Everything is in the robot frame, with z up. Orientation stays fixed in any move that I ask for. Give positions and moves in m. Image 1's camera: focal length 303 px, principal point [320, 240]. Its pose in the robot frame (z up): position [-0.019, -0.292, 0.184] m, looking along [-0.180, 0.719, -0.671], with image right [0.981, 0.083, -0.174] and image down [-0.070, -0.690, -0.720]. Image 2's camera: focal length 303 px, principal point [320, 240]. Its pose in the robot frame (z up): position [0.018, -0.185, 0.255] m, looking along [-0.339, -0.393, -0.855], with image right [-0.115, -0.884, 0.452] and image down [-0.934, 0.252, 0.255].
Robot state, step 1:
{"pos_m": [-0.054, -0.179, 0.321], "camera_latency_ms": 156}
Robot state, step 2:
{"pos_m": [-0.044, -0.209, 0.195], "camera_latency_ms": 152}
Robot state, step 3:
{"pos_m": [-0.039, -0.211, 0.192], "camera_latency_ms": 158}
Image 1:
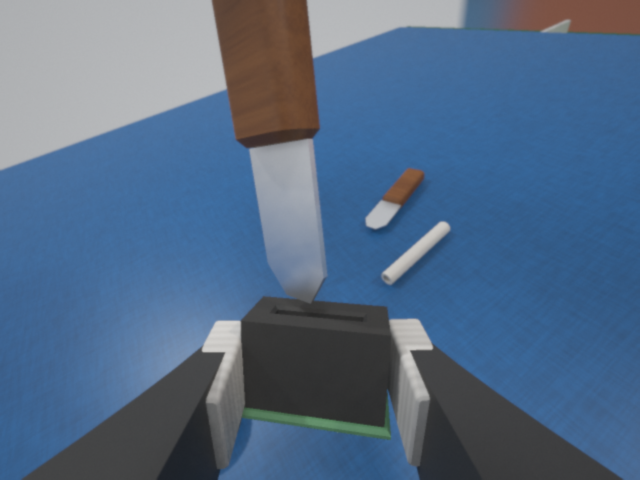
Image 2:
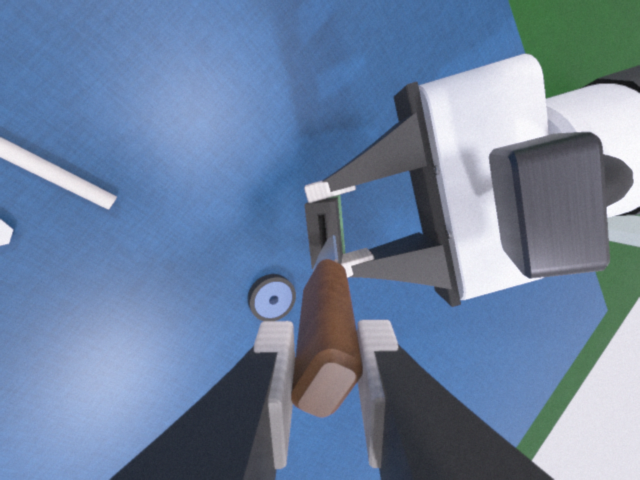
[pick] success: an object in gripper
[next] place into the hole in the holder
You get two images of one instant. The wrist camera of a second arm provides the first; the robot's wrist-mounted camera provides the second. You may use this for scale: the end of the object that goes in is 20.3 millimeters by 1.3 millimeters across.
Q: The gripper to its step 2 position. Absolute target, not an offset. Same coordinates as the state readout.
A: [-0.044, -0.209, 0.195]

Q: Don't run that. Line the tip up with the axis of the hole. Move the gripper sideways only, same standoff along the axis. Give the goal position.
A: [-0.034, -0.211, 0.191]
